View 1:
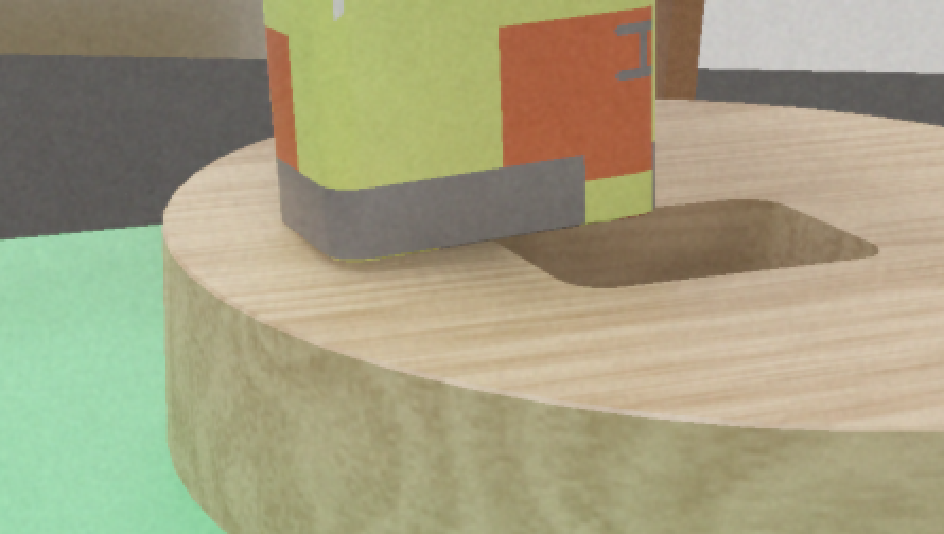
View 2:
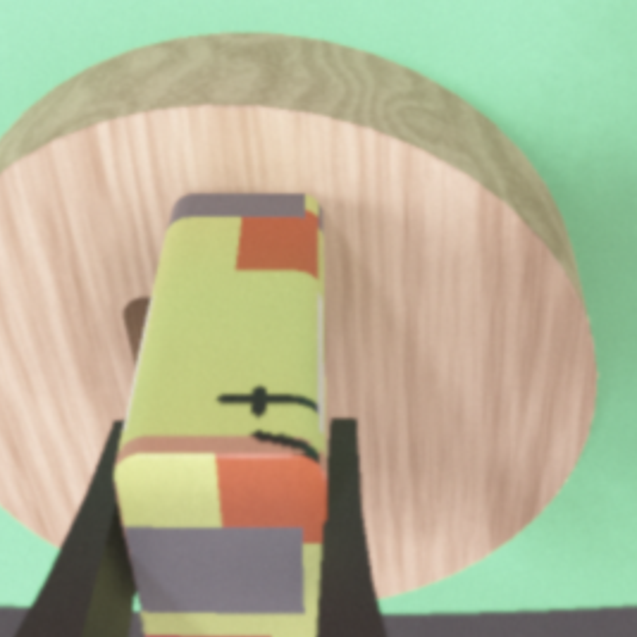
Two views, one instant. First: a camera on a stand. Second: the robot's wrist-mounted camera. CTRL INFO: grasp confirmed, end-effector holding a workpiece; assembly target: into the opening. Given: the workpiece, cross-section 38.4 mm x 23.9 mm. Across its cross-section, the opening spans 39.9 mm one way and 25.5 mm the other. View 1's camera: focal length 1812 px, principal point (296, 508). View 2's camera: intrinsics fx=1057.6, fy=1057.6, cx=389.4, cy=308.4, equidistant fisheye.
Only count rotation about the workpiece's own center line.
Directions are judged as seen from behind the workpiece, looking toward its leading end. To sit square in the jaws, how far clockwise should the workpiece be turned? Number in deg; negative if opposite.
-4
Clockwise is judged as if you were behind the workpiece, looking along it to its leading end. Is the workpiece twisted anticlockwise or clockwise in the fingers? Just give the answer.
clockwise
